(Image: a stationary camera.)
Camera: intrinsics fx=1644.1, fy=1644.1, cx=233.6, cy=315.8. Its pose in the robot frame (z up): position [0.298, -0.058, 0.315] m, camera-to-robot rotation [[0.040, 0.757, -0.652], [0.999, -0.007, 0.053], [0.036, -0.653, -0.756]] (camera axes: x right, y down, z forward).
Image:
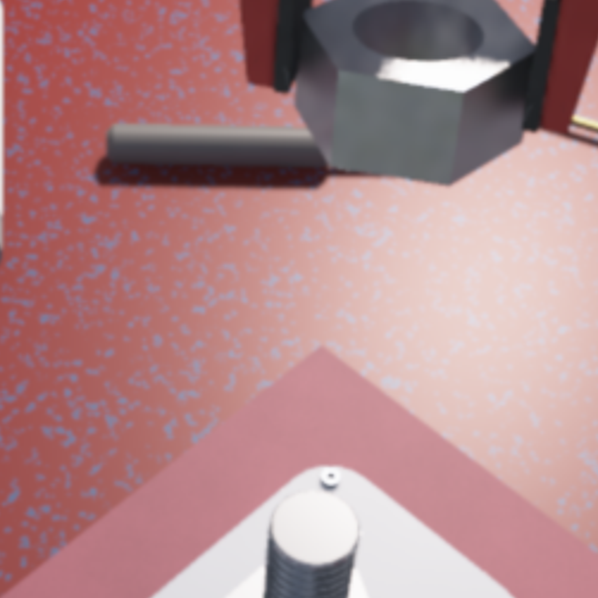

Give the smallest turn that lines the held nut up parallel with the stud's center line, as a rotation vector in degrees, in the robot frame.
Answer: [1, 11, 0]
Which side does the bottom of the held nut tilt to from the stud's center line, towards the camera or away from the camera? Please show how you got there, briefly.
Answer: If it were straight, the held nut would be seen about 48° from end-on
It's seen about 59° from end-on
Its rear end leans 59 - 48 = 11° away from the camera, so its bottom points towards the camera
Answer: Towards
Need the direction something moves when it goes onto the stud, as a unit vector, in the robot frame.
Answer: [0.00, 0.00, -1.00]
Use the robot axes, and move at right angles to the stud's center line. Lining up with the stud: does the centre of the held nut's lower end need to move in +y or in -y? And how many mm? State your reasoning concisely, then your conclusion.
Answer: Move right ≈ -4.9 mm, along [0.20, 0.98, 0.00]
Move away from the camera ≈ -1.6 mm, along [-0.98, 0.20, 0.00]
y: -4.9 × 0.98 + -1.6 × 0.2 = -5.1 mm
Answer: 5.1 mm -y
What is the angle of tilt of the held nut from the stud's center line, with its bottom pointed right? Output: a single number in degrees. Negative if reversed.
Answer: 2
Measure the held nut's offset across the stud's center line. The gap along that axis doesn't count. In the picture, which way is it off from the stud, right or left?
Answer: right
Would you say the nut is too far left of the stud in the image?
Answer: No
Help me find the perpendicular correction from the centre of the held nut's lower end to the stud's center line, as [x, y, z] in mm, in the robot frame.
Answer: [0.6, -5.1, 0.0]
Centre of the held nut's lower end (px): (406, 126)
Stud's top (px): (314, 526)
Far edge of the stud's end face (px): (320, 491)
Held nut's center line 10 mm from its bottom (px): (414, 56)
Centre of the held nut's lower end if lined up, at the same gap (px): (367, 129)
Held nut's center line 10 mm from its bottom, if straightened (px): (416, 66)
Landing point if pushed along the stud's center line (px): (344, 523)
